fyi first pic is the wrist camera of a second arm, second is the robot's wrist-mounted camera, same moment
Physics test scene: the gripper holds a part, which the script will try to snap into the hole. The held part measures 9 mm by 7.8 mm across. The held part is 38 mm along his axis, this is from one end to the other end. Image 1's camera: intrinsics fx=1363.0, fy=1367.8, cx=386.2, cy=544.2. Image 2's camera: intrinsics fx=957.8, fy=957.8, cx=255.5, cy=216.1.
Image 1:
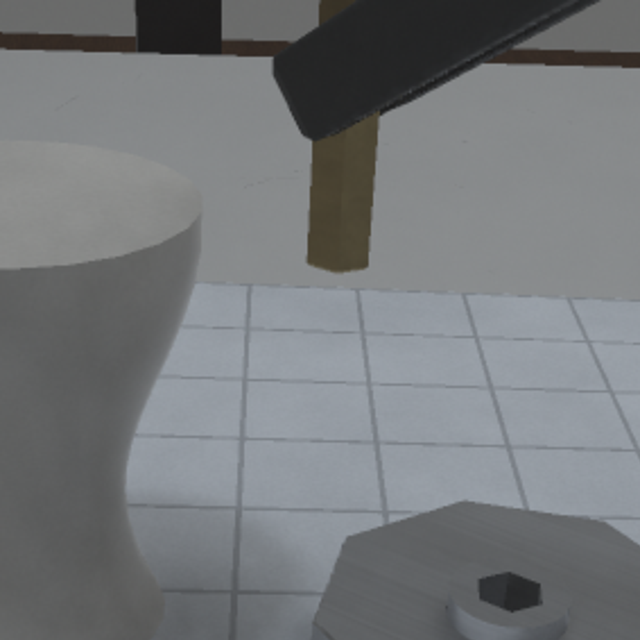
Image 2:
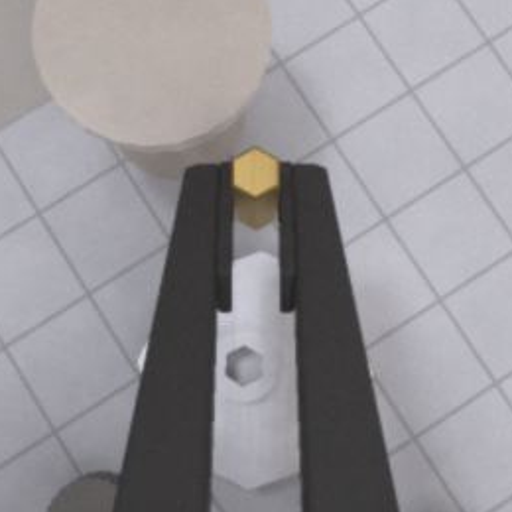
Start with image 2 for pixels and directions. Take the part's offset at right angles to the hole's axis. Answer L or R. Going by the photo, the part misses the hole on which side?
R
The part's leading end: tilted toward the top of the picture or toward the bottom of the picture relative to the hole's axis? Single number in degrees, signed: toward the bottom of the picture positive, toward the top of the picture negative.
-1
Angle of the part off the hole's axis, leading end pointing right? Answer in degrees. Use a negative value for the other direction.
0
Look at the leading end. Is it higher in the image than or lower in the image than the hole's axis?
higher
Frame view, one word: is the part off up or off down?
up
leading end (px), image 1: (337, 262)
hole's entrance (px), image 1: (510, 591)
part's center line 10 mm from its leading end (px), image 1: (342, 185)
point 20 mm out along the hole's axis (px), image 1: (529, 459)
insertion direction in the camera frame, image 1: [-0.07, 0.84, 0.53]
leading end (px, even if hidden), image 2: (256, 209)
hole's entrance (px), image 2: (243, 366)
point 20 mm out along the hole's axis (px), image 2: (242, 365)
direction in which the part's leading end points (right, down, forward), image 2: [0.01, 0.15, 0.99]
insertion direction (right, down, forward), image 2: [0.00, 0.16, 0.99]
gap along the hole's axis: 37.4 mm
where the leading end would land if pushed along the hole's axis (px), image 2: (256, 235)
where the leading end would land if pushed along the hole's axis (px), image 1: (324, 512)
